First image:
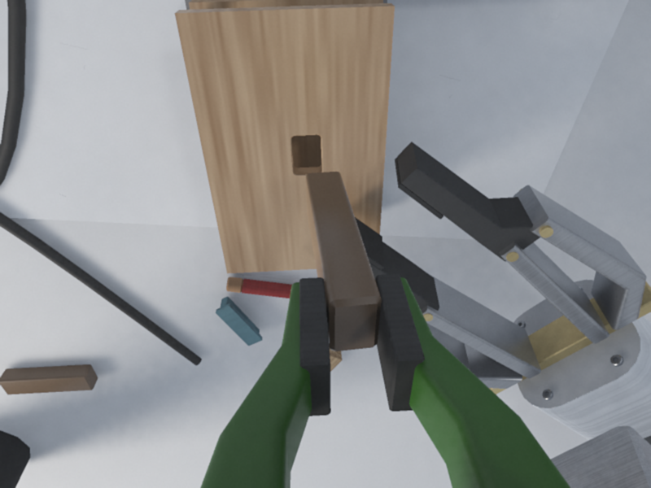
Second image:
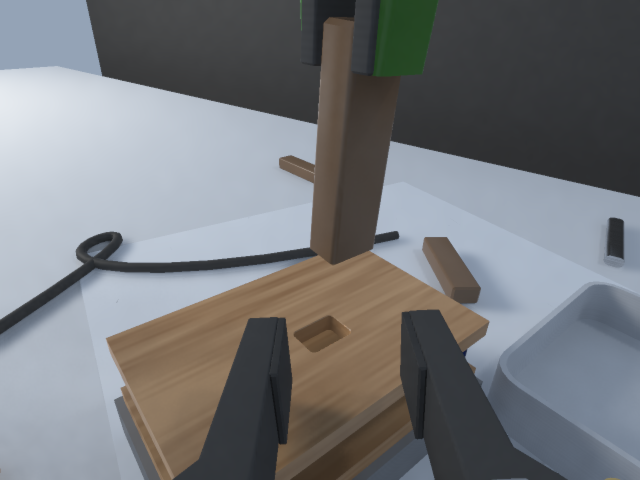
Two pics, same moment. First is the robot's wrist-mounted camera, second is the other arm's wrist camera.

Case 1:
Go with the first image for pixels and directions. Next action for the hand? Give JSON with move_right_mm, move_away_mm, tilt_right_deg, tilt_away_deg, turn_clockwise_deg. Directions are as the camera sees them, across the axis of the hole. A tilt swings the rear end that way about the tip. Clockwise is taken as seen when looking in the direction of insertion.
{"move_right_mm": -5.0, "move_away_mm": 2.0, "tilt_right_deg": -4, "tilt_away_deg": 0, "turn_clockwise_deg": -1}
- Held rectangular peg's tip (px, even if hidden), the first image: (323, 193)
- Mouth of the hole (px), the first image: (307, 155)
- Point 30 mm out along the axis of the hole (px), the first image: (308, 192)
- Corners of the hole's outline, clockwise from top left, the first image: (290, 136), (321, 134), (322, 174), (293, 175)
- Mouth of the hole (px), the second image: (322, 332)
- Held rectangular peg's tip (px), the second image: (341, 250)
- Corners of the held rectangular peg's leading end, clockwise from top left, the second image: (312, 250), (349, 236), (369, 250), (332, 265)
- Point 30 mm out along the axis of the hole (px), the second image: (325, 259)
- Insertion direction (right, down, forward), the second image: [-0.03, 0.87, 0.49]
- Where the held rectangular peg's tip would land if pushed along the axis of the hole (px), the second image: (336, 337)
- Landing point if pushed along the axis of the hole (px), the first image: (318, 150)
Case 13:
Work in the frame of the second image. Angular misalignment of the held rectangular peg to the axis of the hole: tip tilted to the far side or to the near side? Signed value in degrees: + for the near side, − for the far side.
-3
